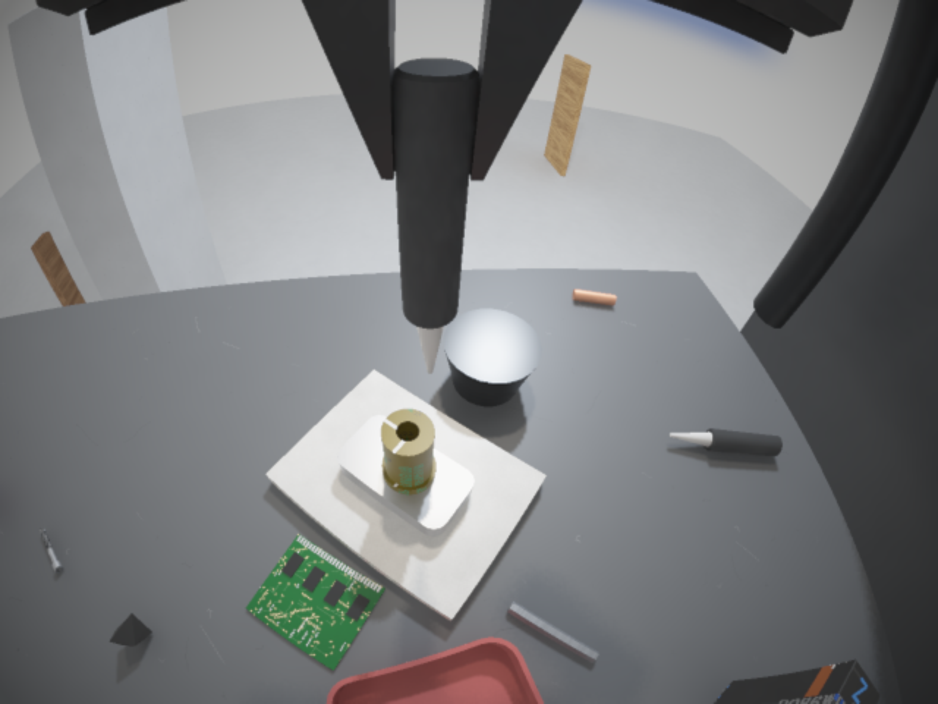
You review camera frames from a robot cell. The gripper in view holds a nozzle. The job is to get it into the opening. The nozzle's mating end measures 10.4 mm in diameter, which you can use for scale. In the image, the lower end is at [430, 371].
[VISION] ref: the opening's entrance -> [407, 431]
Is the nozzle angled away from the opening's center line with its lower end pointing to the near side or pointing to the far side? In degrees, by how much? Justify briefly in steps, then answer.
Lower end at [430, 371]
50 mm back along its center line: [430, 269]
If it were straight, that would be at [436, 259]
The difference has a component of 9.7 px to the near side
At about 2.17 px/mm, that's 9.7 / 2.17 = 4.5 mm
Its tail end leans asin(4.5 / 50) = 5° that way, so its lower end points to the far side
=> 5 degrees to the far side
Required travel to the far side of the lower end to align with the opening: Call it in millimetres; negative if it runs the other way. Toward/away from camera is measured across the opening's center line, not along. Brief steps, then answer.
Lower end at [430, 371], opening at [407, 431]
Gap along the axis ≈ 44.3 mm
Pushed straight in, it lands at [427, 433]
Its miss has a component of 1.8 px to the near side
Scale that way ≈ 1.92 px/mm
Offset = 1.8 / 1.92 = 0.9 mm
=> 0.9
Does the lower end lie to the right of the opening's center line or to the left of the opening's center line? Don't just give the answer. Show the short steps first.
Lower end at [430, 371], opening at [407, 431]
Gap along the axis ≈ 44.3 mm
Pushed straight in, it lands at [427, 433]
Its miss has a component of 19.7 px right
Scale that way ≈ 2.23 px/mm
Offset = 19.7 / 2.23 = 8.8 mm
=> right
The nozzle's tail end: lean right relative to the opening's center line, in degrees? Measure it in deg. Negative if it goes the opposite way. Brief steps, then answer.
Lower end at [430, 371]
50 mm back along its center line: [430, 269]
If it were straight, that would be at [436, 259]
The difference has a component of 6.1 px left
At about 3.64 px/mm, that's 6.1 / 3.64 = 1.7 mm
Its tail end leans asin(1.7 / 50) = 2° that way, so its lower end points right
=> -2
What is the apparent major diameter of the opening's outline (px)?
24
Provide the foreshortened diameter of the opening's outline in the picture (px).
21
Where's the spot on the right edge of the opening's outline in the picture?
[419, 431]
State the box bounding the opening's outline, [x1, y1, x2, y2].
[395, 421, 419, 441]
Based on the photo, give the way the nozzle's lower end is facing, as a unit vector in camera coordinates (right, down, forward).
[-0.07, 0.59, 0.80]
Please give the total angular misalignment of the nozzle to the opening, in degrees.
5
